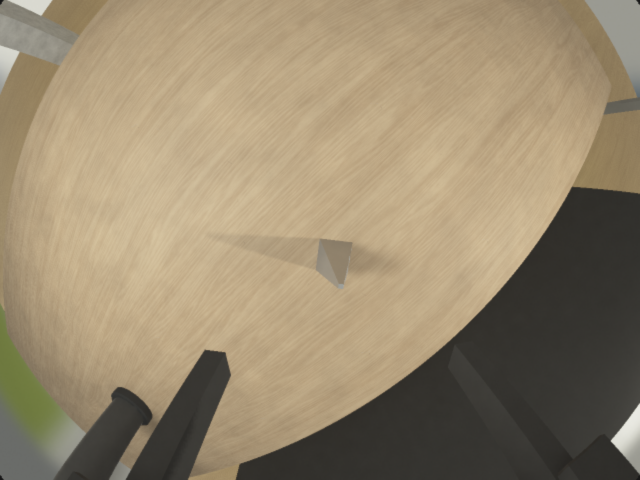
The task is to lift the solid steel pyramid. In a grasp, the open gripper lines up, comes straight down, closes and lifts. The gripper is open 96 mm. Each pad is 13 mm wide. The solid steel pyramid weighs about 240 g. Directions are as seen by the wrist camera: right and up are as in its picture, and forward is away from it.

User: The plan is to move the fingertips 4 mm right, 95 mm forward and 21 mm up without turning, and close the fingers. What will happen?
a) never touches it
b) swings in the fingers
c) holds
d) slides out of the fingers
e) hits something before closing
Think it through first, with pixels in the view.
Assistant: Open fingertips: [275, 280] and [398, 278]
Their height above the table: 58 mm
Way in: clear.
The fingers overlap it by 20 mm from their tips.
Width at the pads: 11 mm
Once gripped, the pads press on it about 10° from head-on.
Weight: about 240 g
Center of mass: [335, 262], 1 mm horizontally from the middle of where it's gripped
The pads can hold that.
Answer: c

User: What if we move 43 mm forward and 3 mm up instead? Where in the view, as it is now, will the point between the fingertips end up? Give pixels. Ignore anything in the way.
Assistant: [337, 325]

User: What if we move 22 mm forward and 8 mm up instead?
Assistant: [340, 328]
